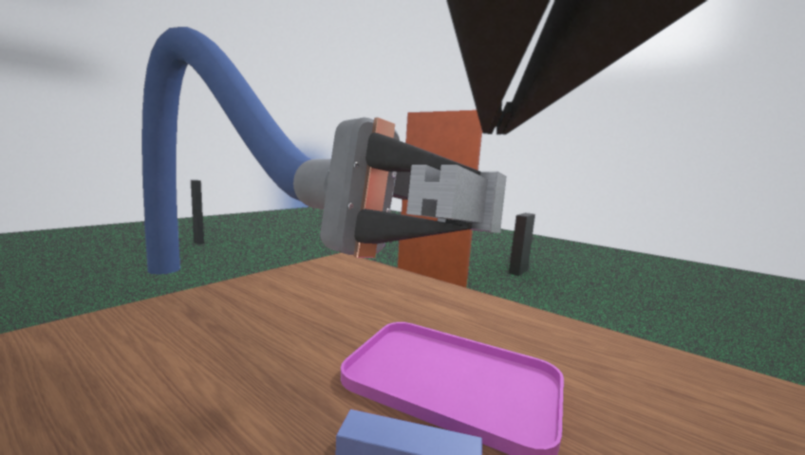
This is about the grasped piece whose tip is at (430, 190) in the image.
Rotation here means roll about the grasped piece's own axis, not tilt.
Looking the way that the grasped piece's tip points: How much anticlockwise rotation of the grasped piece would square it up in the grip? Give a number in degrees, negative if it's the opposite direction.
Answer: 3

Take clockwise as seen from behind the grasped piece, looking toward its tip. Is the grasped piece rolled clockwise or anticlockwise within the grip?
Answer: clockwise

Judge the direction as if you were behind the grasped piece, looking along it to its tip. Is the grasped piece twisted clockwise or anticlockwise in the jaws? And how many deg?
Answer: 3° clockwise
